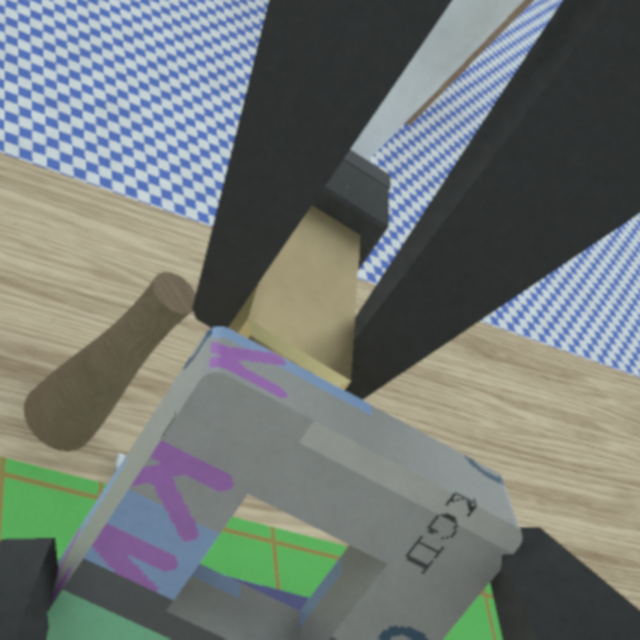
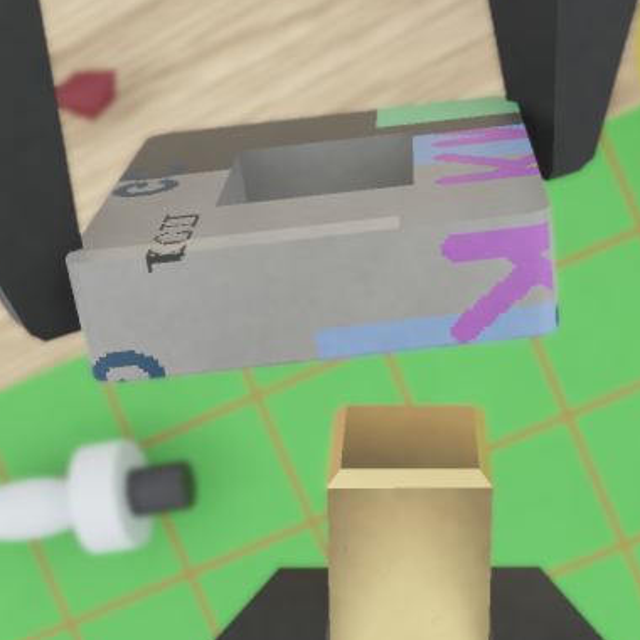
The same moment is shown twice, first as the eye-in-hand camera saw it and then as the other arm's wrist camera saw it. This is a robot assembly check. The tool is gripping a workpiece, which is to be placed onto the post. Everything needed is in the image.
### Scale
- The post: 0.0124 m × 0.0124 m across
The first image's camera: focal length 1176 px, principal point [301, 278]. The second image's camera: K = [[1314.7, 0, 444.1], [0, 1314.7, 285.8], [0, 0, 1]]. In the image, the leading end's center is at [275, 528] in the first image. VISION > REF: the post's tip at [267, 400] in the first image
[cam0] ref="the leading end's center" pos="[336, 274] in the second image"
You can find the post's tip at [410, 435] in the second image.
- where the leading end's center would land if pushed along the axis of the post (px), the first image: [284, 472]
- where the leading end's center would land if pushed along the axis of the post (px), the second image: [338, 400]

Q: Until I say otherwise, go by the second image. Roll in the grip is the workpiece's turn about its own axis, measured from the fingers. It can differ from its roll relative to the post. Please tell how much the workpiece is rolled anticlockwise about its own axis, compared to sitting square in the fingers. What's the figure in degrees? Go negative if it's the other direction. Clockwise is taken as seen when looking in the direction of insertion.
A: -32

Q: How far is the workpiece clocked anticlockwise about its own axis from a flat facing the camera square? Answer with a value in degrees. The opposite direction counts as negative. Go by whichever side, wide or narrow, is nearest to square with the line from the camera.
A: -6
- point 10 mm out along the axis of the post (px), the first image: [257, 445]

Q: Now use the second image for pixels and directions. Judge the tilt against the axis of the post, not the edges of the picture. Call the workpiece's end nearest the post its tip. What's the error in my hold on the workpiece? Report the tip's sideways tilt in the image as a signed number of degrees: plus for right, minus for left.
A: 7°

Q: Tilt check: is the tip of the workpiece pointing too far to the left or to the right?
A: right

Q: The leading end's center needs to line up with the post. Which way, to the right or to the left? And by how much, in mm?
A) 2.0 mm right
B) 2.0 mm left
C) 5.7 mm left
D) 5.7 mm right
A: D

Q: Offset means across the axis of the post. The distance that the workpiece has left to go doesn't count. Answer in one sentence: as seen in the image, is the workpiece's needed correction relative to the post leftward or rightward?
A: Its needed correction is rightward.

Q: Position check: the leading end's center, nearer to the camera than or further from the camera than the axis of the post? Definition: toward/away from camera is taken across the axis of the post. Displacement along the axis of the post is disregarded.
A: further

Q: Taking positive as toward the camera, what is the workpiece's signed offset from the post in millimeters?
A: -6.2 mm

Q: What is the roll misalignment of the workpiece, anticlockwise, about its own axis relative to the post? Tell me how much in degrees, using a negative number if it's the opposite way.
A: 0

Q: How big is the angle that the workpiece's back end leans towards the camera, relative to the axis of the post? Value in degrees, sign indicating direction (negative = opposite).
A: 0
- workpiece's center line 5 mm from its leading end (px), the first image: [275, 560]
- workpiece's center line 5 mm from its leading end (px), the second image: [327, 215]
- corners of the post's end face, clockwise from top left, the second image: [346, 405], [473, 405], [479, 469], [340, 469]

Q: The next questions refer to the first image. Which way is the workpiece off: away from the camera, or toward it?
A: away

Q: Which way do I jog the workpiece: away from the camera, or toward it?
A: toward
